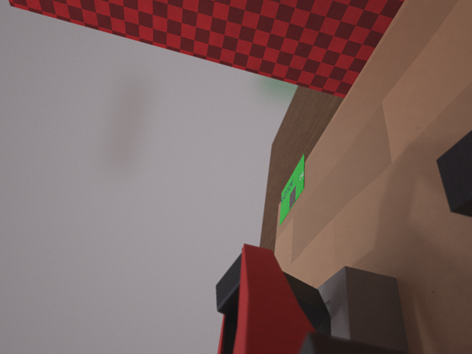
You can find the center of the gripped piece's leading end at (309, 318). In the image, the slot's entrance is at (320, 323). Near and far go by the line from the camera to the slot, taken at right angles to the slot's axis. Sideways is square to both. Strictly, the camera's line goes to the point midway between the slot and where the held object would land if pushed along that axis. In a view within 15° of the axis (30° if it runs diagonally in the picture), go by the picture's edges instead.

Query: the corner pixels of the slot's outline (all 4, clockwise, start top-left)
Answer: (310, 312), (329, 299), (331, 336), (310, 346)
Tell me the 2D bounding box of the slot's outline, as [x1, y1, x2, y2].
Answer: [310, 299, 331, 346]
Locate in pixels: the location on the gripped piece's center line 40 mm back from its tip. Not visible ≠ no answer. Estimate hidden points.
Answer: (244, 286)
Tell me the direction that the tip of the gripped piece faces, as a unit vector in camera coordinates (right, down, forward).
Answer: [0.82, 0.49, 0.28]
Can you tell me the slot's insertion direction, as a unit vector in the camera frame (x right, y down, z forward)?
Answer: [0.97, 0.24, 0.07]
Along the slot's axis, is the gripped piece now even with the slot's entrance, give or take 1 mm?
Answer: No
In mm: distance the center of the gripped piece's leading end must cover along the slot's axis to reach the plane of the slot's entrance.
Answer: 9.9 mm
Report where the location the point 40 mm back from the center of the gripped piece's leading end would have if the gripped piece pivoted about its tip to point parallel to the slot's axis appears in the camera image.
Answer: (231, 301)
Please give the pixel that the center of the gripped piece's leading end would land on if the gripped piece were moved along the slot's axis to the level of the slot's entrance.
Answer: (328, 322)
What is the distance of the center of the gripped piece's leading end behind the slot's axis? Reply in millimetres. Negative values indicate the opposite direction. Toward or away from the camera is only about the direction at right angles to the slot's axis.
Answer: -10.2
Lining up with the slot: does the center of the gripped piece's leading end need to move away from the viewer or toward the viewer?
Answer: Away
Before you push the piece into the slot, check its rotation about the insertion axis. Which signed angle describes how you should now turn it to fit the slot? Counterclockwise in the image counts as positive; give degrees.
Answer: -32°
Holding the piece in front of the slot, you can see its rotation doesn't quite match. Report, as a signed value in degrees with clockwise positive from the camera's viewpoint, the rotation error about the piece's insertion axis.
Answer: -32 degrees
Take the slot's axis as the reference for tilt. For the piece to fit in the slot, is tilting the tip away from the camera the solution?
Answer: No
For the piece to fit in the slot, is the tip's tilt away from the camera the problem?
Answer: Yes
